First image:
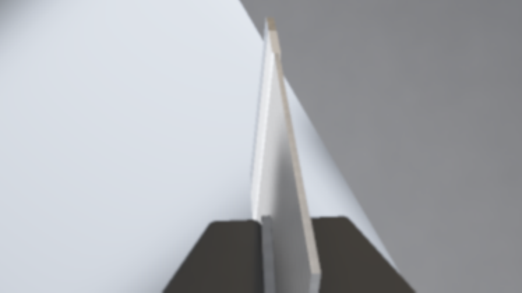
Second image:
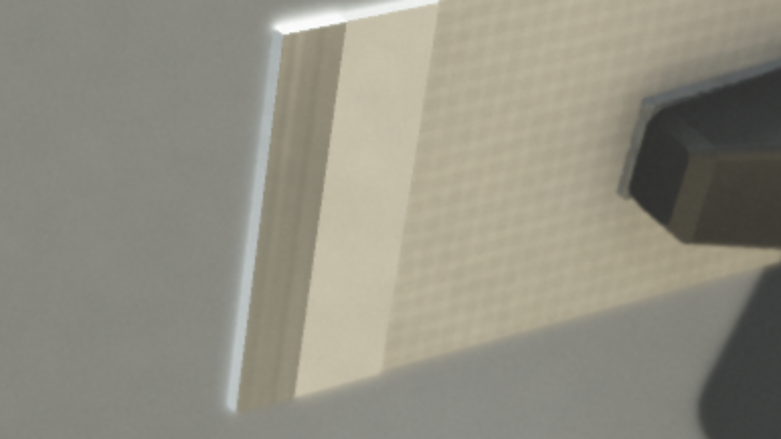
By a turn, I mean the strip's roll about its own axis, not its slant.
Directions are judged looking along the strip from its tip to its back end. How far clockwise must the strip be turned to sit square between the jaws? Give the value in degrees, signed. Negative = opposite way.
+7

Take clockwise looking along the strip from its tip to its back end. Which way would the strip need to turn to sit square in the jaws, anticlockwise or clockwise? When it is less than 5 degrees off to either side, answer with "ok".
Clockwise

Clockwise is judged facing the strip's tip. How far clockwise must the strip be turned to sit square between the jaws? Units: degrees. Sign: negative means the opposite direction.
+7

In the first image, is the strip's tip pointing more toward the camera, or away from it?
Away
